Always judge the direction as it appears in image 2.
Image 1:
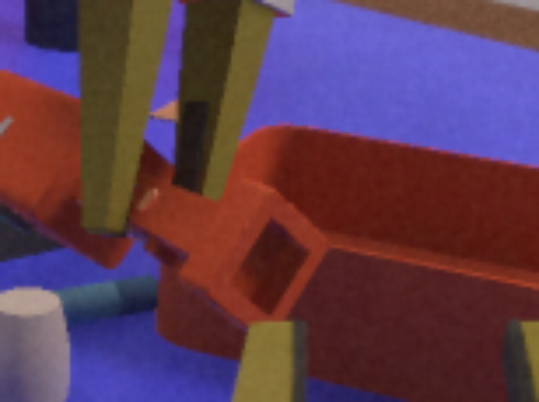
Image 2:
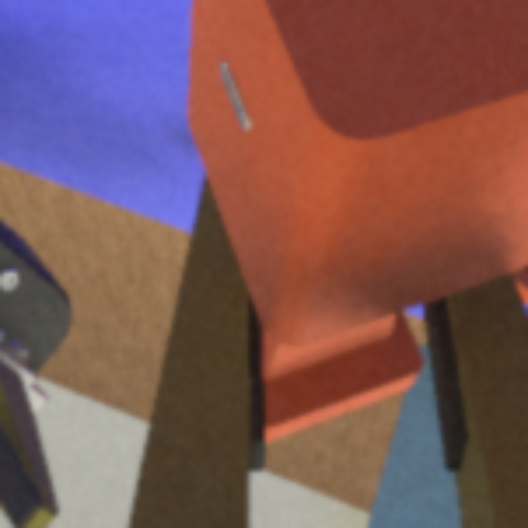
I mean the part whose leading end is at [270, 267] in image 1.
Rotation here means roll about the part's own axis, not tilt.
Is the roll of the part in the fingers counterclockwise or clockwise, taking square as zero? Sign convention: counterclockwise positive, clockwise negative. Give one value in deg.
19.8
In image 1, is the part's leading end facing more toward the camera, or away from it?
toward
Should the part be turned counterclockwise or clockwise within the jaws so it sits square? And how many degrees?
clockwise, 19.8°
